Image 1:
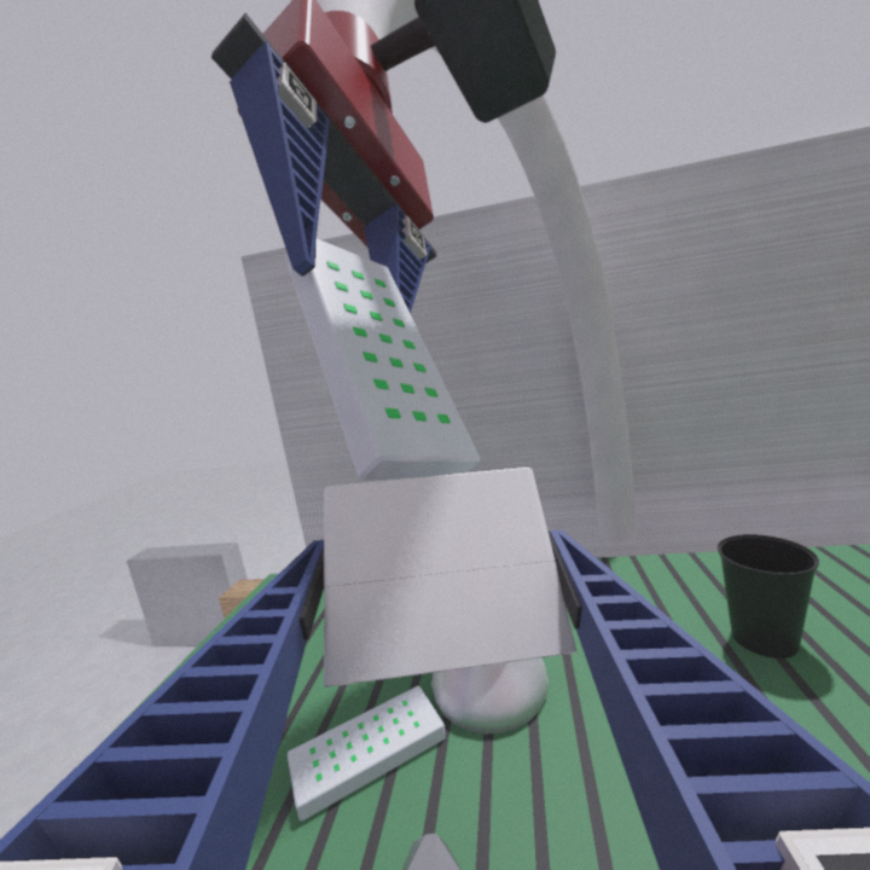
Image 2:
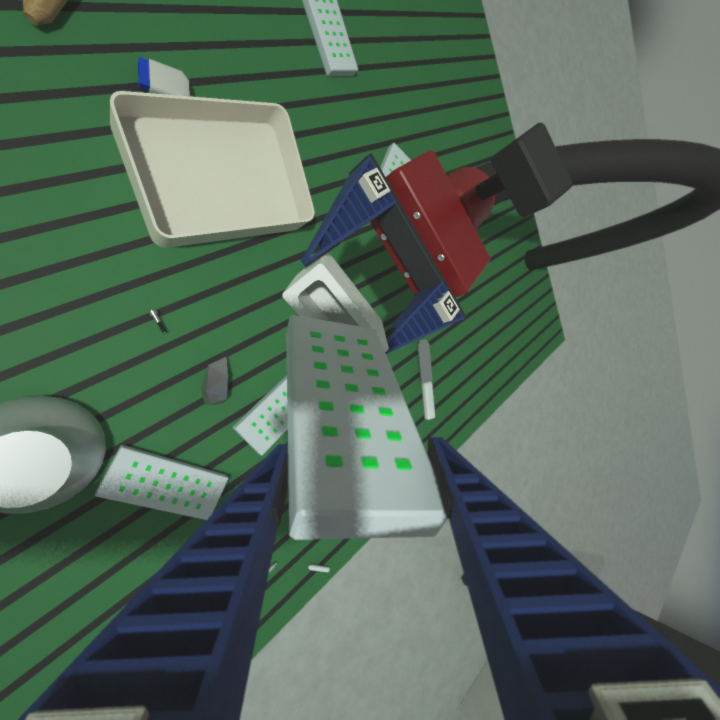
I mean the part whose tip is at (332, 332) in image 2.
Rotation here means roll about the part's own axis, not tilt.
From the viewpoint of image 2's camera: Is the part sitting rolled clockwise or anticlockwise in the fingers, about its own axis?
clockwise
